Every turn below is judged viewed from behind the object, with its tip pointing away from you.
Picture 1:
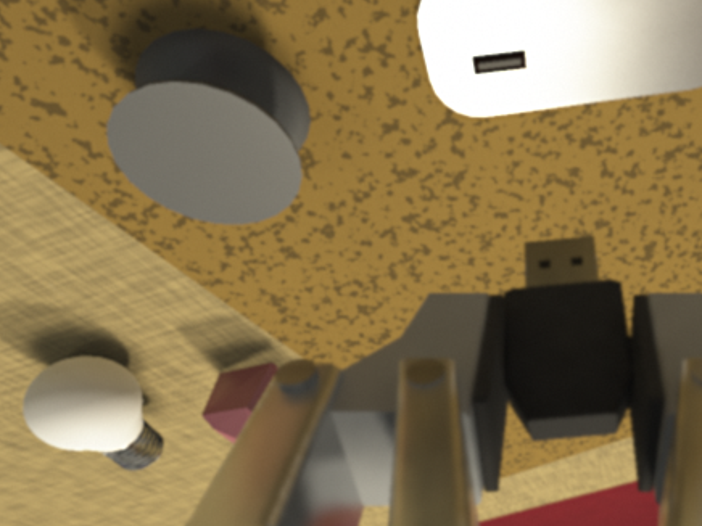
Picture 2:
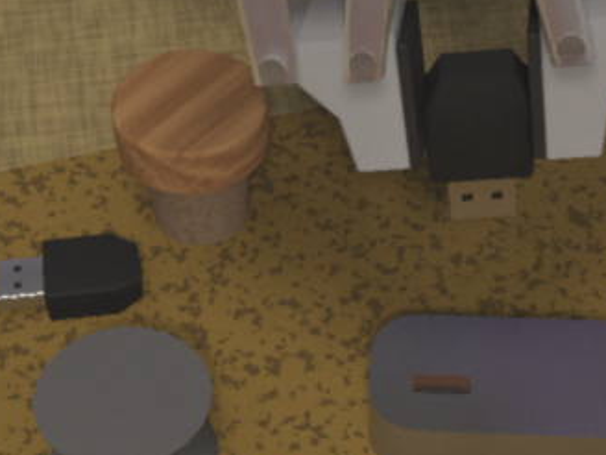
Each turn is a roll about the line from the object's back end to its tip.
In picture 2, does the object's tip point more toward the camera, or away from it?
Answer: away
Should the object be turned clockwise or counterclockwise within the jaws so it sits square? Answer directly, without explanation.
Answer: clockwise
